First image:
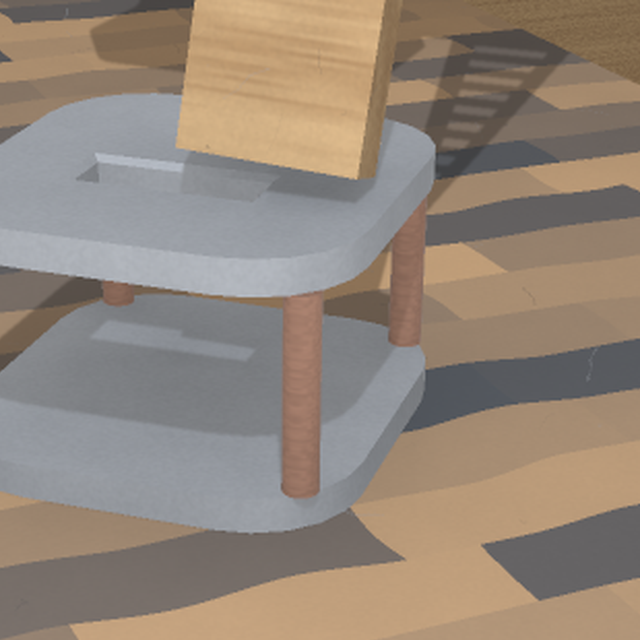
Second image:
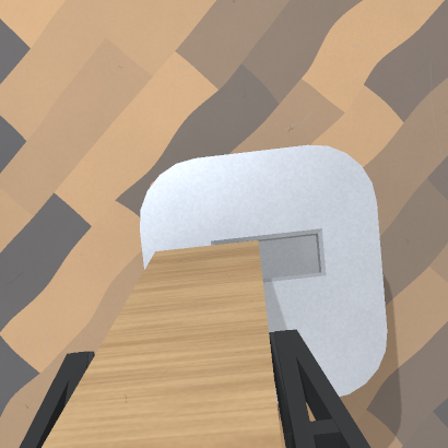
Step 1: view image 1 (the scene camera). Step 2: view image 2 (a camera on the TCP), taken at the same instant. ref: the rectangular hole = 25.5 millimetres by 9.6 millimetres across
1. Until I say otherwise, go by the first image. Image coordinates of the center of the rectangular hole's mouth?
[171, 176]
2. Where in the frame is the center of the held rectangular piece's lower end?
[275, 162]
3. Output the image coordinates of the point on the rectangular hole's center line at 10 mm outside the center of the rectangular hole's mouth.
[169, 103]
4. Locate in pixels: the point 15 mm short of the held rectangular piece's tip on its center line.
[292, 46]
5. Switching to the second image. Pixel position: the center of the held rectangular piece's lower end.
[208, 264]
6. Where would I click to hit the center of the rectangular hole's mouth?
[268, 258]
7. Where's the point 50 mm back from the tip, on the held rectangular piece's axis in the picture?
[196, 323]
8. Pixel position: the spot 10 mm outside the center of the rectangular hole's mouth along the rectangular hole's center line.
[271, 254]
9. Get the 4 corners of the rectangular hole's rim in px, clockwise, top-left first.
[214, 244], [318, 232], [322, 272], [218, 283]
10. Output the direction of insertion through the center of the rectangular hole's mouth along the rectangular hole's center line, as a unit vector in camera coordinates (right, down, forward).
[0.04, -0.10, 0.99]
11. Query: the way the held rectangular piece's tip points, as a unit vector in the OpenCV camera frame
[0.06, -0.38, 0.92]
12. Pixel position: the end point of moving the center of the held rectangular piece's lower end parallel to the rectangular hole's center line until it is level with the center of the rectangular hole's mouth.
[208, 265]
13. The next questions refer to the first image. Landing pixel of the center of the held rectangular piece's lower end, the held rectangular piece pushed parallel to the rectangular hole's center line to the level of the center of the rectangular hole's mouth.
[275, 189]
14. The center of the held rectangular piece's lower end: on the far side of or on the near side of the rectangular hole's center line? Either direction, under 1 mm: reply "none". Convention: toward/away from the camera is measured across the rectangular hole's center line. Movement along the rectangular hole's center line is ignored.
near side
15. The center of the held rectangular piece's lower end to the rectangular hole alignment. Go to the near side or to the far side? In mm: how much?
far side, 5 mm
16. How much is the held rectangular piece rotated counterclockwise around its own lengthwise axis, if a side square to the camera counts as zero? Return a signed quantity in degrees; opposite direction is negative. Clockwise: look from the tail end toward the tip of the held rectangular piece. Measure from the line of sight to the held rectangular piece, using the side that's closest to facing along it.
-17
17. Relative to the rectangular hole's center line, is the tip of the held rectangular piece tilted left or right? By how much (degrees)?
left, 8 deg
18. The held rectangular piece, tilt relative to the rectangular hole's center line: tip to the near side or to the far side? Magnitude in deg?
near side, 14 deg
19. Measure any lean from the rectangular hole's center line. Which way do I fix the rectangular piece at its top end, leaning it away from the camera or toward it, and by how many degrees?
Toward the camera, 14°
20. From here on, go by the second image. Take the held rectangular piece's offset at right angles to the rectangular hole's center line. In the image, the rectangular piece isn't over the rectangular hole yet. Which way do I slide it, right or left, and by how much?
Right, 15 mm
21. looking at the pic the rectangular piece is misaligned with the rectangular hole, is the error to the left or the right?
to the left
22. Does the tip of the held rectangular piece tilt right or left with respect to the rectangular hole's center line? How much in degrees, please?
right, 1 deg
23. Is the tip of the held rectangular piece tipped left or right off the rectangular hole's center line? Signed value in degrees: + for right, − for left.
1
